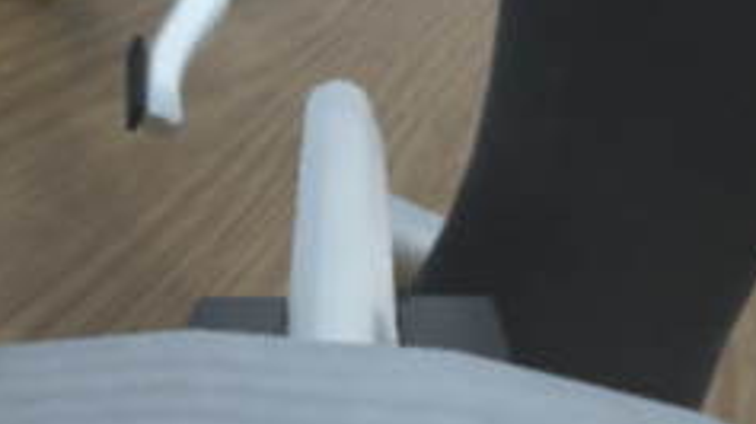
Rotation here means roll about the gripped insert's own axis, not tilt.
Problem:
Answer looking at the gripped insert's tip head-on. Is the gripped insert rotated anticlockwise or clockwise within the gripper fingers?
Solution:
Clockwise
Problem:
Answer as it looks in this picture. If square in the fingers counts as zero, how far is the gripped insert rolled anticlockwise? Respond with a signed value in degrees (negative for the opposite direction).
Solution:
+17.5
